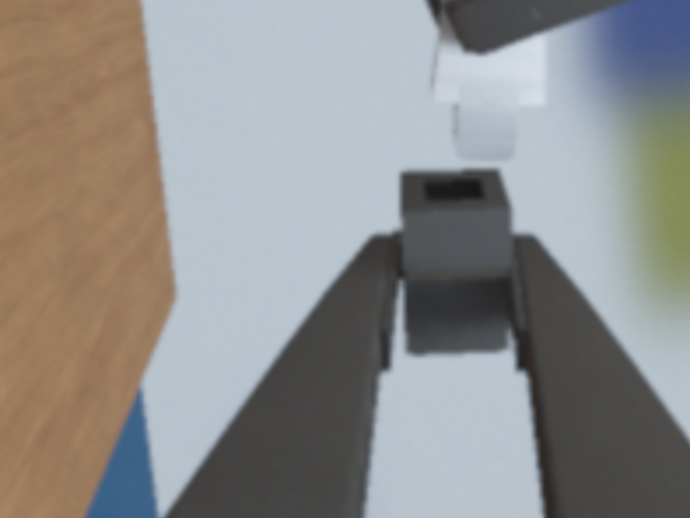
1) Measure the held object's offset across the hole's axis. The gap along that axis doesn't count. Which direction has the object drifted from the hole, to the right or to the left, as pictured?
It has drifted to the right.
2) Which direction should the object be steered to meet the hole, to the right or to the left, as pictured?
It should be steered to the left.
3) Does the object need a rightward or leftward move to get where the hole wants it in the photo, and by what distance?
Leftward, 4 mm
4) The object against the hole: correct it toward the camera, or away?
away
